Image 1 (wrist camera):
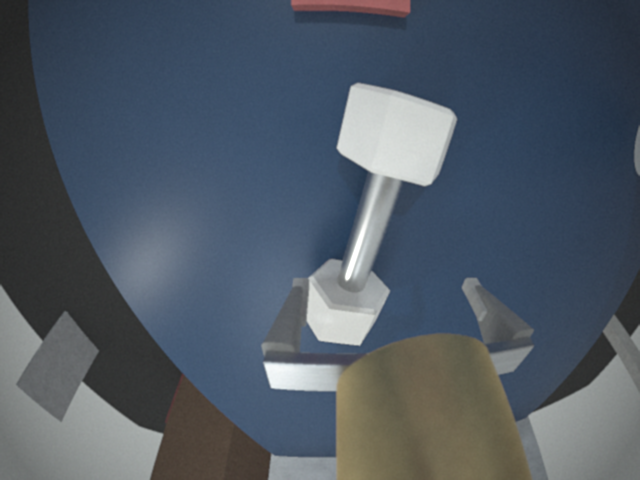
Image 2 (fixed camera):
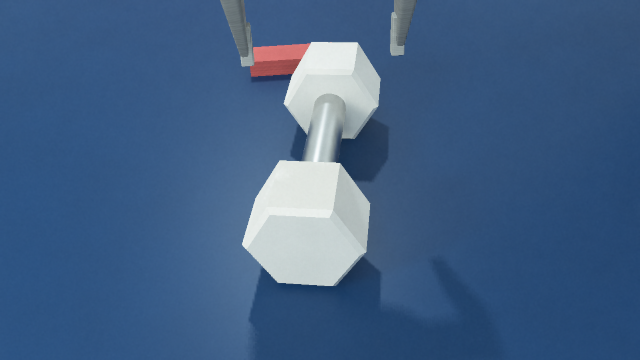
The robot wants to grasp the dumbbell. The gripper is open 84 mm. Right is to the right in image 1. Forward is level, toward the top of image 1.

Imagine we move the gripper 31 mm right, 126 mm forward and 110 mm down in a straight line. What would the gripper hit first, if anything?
The dumbbell
